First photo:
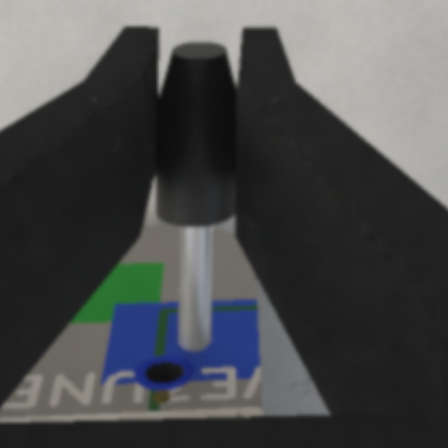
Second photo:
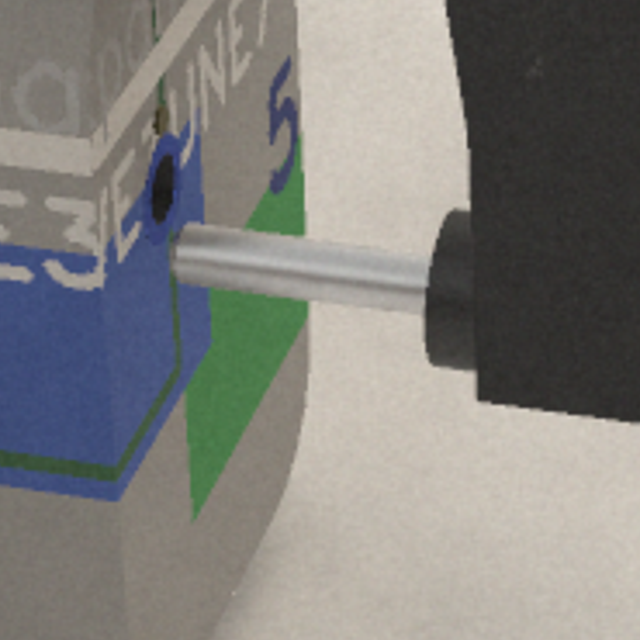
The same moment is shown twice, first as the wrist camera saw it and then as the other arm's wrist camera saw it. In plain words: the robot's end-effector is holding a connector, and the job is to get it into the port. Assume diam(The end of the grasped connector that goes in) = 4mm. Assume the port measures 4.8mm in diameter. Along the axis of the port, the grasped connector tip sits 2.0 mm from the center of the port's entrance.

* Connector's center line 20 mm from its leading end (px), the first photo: x=197, y=193
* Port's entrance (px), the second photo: x=162, y=189

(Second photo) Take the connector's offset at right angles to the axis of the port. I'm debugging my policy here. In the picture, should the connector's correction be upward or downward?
Upward

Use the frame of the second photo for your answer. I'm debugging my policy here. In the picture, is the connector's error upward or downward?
Downward
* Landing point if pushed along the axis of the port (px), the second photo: x=146, y=247
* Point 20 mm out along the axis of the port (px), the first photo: x=166, y=218
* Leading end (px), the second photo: x=176, y=251

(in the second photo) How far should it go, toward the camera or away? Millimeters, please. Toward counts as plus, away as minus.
-1.7 mm
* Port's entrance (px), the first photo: x=164, y=372
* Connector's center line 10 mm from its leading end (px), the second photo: x=325, y=271
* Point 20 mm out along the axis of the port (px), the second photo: x=458, y=227
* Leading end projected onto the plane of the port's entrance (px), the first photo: x=194, y=360
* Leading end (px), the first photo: x=194, y=345
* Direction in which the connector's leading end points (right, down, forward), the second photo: [-0.98, -0.13, 0.15]
